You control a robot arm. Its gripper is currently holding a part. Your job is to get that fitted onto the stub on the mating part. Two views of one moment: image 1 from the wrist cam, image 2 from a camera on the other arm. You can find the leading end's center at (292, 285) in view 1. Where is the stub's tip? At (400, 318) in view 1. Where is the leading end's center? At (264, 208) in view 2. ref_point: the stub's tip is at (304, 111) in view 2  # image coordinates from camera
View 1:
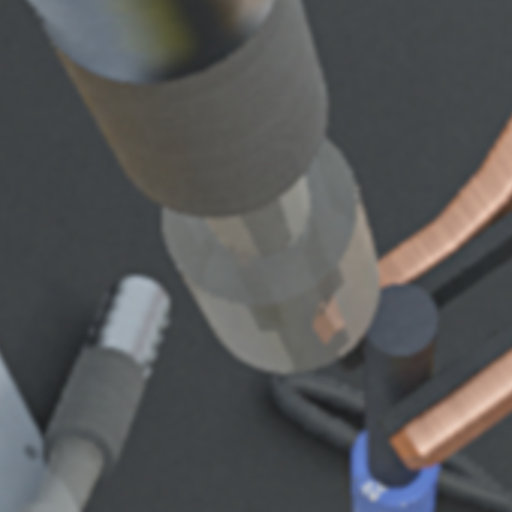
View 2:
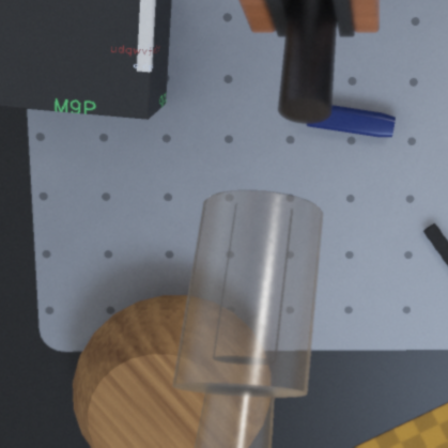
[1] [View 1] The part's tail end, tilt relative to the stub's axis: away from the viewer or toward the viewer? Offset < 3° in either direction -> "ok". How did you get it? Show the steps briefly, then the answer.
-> Leading end at (292, 285)
50 mm back along its center line: (217, 108)
If it were straight, that would be at (269, 102)
The difference has a component of 3.3 px toward the viewer
At about 12.02 px/mm, that's 3.3 / 12.02 = 0.3 mm
Its tail end leans asin(0.3 / 50) = 0° that way
Final answer: ok

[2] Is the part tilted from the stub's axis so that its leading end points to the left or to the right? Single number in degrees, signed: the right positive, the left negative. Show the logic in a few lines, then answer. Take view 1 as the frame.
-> Leading end at (292, 285)
50 mm back along its center line: (217, 108)
If it were straight, that would be at (269, 102)
The difference has a component of 52.8 px to the left
At about 12.86 px/mm, that's 52.8 / 12.86 = 4.1 mm
Its tail end leans asin(4.1 / 50) = 5° that way, so its leading end points to the right
Final answer: 5

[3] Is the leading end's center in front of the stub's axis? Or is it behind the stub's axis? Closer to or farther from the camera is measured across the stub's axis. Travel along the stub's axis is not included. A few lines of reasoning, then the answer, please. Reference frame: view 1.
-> View 1: leading end at (292, 285), stub at (400, 318)
View 2: leading end at (264, 208), stub at (304, 111)
Let g be the gap along the axis, d the offset away from view 1's camera, and s the offset to the right in view 1
s ≈ -10.8 mm
In view 1 it looks 2.8 mm out along the axis: 0.27 g + 0.96 d + 0.09 s = 2.8
In view 2 it looks 14.7 mm out along the axis: 0.88 g - 0.18 d - 0.44 s = 14.7
Solving: g = 11.4 mm, d = 0.7 mm
Final answer: behind

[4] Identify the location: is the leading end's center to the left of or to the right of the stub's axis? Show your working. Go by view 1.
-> Leading end at (292, 285), stub at (400, 318)
Gap along the axis ≈ 11.4 mm
Pushed straight on, it lands at (296, 317)
Its miss has a component of 104.2 px to the left
Scale that way ≈ 9.67 px/mm
Offset = 104.2 / 9.67 = 10.8 mm
Final answer: left
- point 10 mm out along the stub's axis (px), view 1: (401, 291)
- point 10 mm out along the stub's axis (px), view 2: (299, 174)
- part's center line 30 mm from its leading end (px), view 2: (234, 434)
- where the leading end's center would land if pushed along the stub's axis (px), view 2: (271, 138)

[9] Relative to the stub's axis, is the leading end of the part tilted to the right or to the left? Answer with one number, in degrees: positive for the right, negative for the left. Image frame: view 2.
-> 1

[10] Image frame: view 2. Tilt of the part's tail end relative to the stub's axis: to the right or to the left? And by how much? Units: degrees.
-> left, 1°
